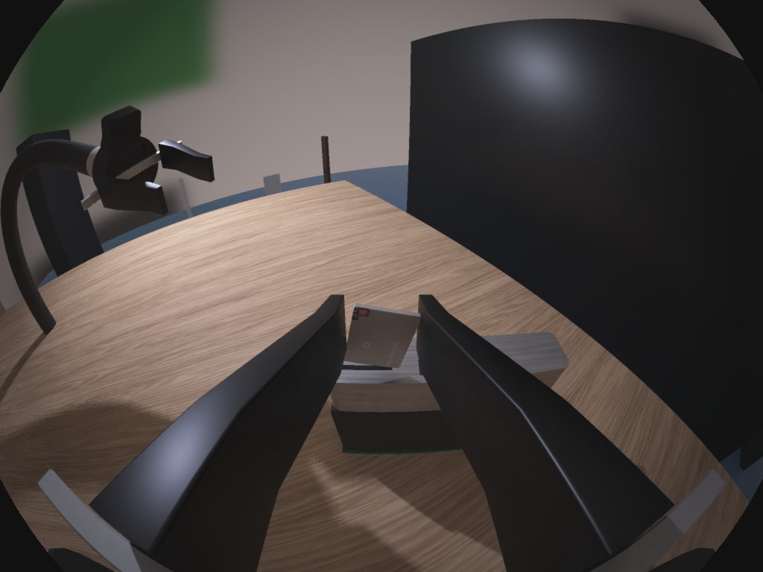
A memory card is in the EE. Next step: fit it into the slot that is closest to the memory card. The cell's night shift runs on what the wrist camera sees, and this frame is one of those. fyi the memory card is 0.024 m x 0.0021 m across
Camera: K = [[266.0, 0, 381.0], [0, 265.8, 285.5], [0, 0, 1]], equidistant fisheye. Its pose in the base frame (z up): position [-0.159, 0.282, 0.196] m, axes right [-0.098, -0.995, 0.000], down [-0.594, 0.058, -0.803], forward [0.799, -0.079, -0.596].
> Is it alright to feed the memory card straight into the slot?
No. Tilt the memory card's tail end 12 deg left, pivoting on its leading end. Shift the memory card 3.0 mm left and 2.2 mm farther from the camera. Then guide it straight in.
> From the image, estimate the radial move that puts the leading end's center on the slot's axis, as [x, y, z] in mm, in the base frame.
[2.3, 3.0, 0.0]
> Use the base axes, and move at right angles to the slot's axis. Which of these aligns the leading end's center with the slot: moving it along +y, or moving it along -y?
+y
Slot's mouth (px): [365, 367]
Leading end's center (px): [371, 363]
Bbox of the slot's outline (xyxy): [337, 364, 392, 370]
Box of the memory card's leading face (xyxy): [343, 357, 398, 368]
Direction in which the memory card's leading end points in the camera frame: [-0.21, 0.78, 0.59]
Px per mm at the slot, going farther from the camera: 1.8
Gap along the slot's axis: 6.1 mm
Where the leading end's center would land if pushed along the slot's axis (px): [371, 371]
